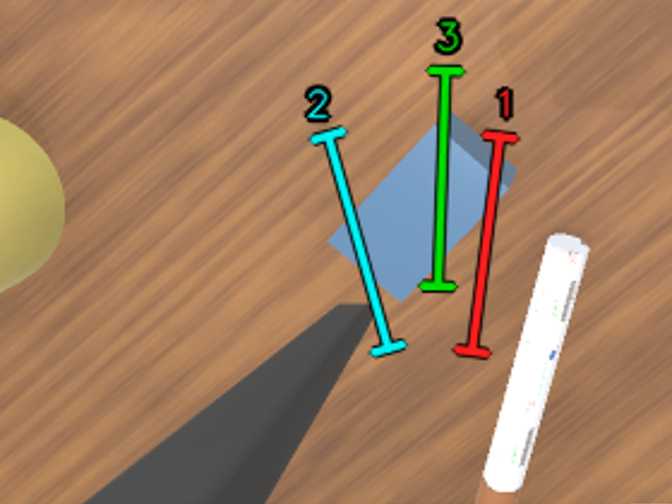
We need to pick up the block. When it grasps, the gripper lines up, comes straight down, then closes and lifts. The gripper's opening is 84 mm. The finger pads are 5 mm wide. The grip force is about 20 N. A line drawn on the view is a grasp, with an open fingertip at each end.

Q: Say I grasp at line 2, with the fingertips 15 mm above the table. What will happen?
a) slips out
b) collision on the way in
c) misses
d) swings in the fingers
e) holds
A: a
